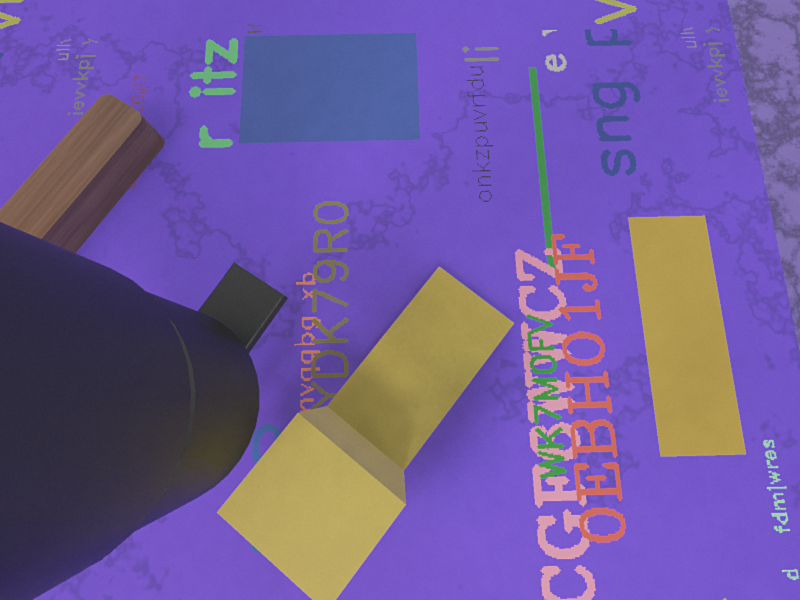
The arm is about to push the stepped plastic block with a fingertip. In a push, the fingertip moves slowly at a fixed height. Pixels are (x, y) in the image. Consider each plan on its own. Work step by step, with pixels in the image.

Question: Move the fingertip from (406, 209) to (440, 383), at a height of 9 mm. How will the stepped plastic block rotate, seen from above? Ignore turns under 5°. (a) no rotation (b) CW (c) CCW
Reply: Center of mass: (356, 448)
Looking along the push, its line passes 41 mm left of the center of mass.
Pushing on the left turns it clockwise.
Answer: b

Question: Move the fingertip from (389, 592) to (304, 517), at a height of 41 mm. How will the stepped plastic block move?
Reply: Center of mass: (356, 448)
Looking along the push, its line passes 29 mm left of the center of mass.
Pushing on the left turns it clockwise.
Answer: It slides, and turns clockwise by about 20° (seen from above).

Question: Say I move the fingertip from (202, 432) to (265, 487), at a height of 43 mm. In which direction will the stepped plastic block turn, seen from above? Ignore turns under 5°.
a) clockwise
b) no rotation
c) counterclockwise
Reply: Center of mass: (356, 448)
Looking along the push, its line passes 29 mm right of the center of mass.
Pushing on the right turns it counterclockwise.
Answer: c

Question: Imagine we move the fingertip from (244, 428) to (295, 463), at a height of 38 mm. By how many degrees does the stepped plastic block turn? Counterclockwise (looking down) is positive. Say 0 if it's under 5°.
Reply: Center of mass: (356, 448)
Looking along the push, its line passes 16 mm right of the center of mass.
Pushing on the right turns it counterclockwise.
Answer: 7
